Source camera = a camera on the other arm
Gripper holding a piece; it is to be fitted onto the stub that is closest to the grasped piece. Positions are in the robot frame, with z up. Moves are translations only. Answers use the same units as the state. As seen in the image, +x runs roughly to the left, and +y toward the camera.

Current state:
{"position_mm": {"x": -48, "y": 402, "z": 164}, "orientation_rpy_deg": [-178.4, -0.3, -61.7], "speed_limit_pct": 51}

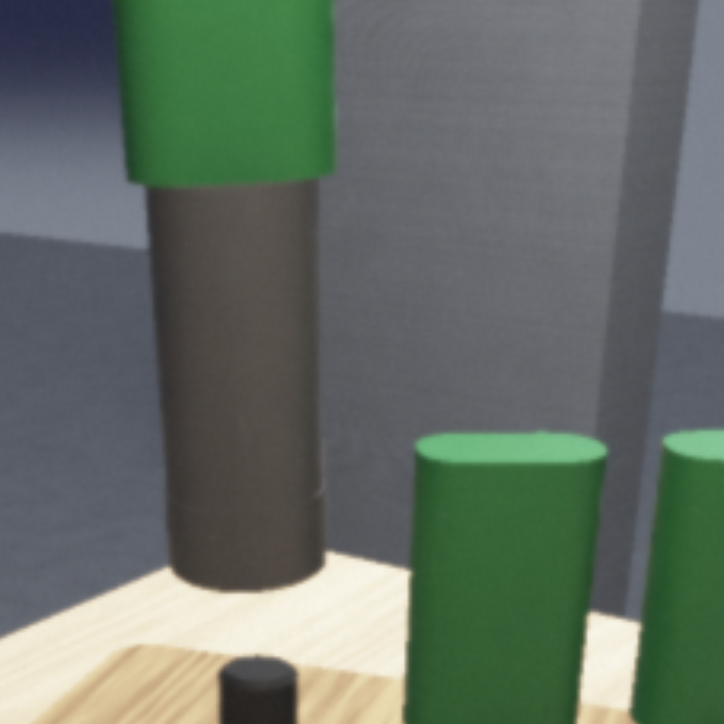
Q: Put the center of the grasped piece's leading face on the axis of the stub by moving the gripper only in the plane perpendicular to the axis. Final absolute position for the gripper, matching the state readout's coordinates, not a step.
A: {"x": -49, "y": 402, "z": 164}
